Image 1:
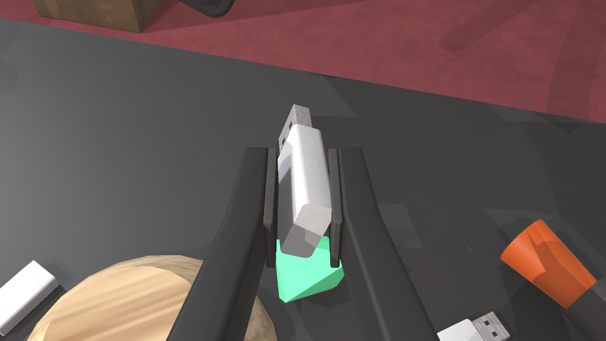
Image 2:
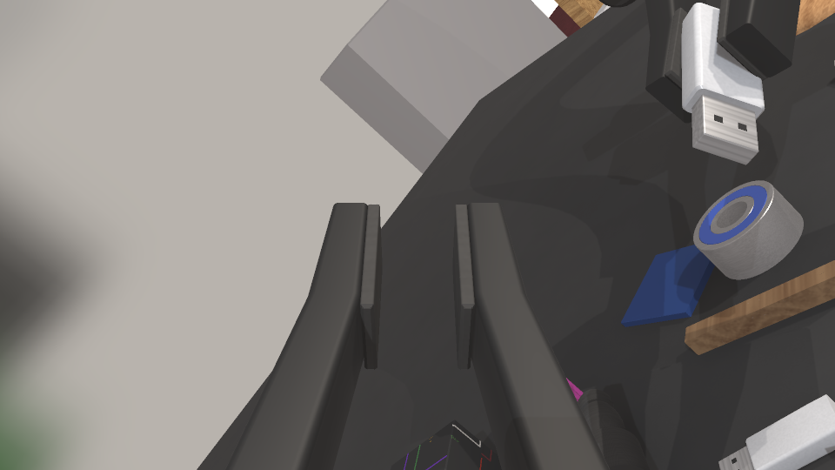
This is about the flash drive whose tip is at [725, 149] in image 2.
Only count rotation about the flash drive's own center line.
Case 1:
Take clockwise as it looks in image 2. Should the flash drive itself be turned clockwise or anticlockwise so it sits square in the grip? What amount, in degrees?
Clockwise, 21°
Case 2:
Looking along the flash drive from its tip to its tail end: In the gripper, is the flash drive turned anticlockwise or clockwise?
Anticlockwise
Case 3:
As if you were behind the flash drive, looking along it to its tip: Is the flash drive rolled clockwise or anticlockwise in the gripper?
Clockwise
